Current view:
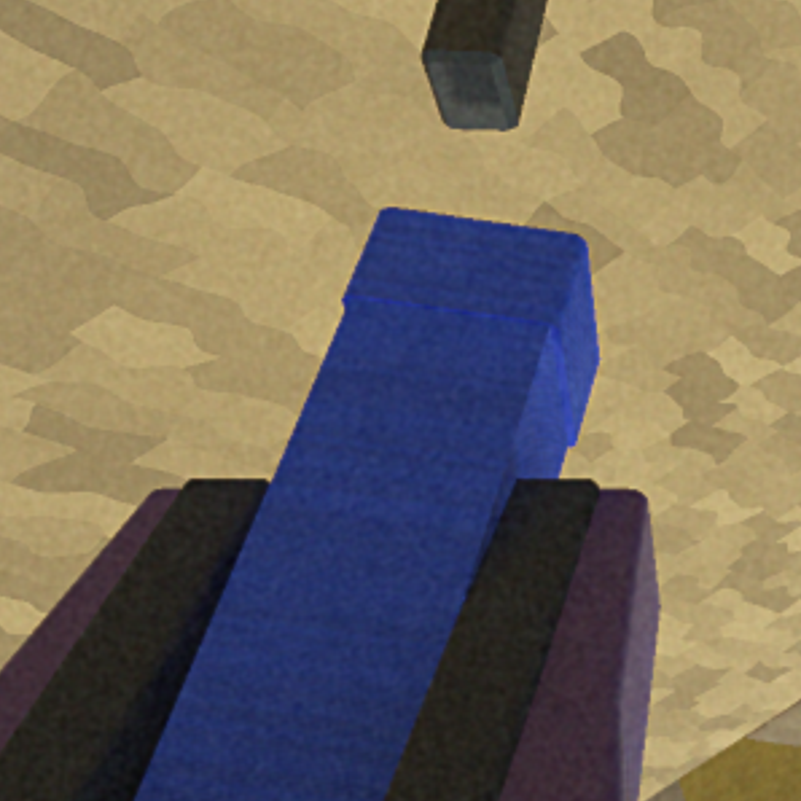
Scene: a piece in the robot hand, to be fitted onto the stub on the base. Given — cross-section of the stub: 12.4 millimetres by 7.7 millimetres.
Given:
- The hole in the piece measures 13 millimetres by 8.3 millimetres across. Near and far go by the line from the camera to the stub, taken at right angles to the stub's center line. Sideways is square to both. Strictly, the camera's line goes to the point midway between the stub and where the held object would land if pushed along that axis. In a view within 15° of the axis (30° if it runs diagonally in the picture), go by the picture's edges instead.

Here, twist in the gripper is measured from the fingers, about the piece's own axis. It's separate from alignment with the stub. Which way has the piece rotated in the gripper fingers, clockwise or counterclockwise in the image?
Clockwise
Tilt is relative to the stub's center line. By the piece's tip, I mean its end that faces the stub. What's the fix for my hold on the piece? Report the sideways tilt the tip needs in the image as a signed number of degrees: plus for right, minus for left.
-5.9°
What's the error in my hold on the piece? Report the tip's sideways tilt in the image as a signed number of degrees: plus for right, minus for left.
5.9°
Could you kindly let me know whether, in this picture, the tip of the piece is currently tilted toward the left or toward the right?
The tip is tilted toward the right.
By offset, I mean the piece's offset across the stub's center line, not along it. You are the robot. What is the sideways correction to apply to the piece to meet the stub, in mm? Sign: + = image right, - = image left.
-6.5 mm
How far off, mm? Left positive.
-6.5 mm
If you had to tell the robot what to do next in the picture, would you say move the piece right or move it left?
I'd say move it left.
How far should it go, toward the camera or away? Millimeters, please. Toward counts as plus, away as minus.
+1.3 mm
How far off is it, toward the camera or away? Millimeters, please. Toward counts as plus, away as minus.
-1.3 mm
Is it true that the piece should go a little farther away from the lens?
No
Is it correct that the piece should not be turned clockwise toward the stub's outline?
Yes
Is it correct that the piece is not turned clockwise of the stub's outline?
No
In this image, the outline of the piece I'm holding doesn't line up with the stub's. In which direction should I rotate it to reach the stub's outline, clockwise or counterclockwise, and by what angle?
Counterclockwise, 3.3°.
